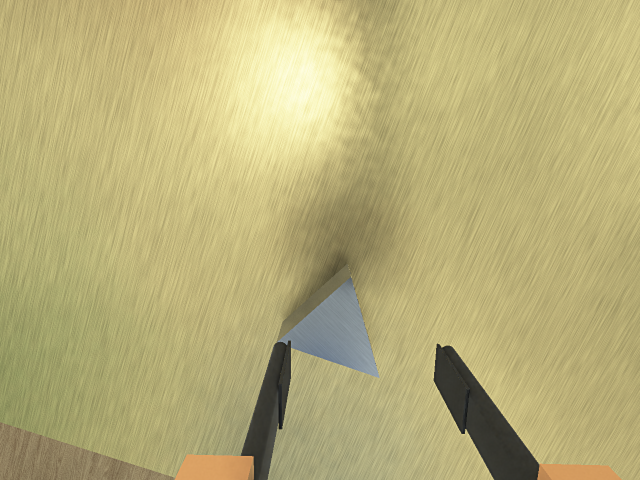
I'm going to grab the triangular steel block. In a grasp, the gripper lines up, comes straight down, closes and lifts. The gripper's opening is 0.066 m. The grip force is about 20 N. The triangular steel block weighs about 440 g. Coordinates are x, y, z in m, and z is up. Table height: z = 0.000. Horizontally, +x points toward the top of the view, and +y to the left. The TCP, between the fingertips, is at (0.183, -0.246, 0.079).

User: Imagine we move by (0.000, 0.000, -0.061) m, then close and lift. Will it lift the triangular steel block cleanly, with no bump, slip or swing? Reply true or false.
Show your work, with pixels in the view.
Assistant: Open fingertips: (299, 309) and (404, 311)
Their height above the table: 0.018 m
Way in: a finger hits the triangular steel block at (296, 330).
Answer: false

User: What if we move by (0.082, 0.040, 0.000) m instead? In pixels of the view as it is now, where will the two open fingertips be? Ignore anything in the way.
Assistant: (193, 179) and (351, 181)

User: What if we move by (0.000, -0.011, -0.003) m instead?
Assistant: (314, 357) and (455, 360)
